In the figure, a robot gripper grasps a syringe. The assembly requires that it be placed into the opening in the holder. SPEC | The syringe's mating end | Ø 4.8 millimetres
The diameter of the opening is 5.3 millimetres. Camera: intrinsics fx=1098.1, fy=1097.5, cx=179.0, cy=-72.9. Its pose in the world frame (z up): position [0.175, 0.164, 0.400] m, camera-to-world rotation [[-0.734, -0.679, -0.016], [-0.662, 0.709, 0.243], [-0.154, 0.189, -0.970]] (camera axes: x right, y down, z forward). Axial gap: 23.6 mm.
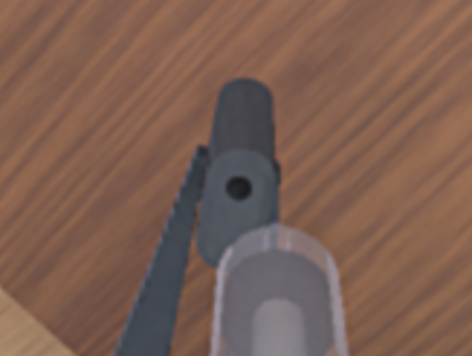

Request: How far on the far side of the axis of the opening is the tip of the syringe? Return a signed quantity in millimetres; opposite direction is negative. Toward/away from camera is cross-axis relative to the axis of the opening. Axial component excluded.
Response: -3
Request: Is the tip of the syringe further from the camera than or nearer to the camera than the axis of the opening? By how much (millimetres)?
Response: Nearer, 3 mm
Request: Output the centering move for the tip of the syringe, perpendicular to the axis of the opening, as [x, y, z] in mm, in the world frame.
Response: [3.4, 6.9, 0.5]
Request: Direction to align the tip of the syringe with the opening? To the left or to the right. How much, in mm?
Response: Left, 7 mm
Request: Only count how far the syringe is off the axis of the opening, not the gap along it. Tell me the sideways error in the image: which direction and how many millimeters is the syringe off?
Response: Right, 7 mm
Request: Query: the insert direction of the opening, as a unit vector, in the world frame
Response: [0.06, 0.05, -1.00]
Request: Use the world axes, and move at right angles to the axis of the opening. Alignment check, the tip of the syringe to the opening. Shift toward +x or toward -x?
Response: +x
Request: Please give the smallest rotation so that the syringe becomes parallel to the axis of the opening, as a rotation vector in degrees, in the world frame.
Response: [0, 0, 0]
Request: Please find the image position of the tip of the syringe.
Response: (276, 232)
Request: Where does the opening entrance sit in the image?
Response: (239, 188)
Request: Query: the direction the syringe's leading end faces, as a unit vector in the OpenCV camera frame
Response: [0.08, -0.20, 0.98]
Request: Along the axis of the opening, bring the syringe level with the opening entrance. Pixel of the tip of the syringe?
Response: (275, 176)
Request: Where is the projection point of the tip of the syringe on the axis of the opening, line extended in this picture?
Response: (235, 246)
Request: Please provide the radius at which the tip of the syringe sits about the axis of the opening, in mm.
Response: 8 mm
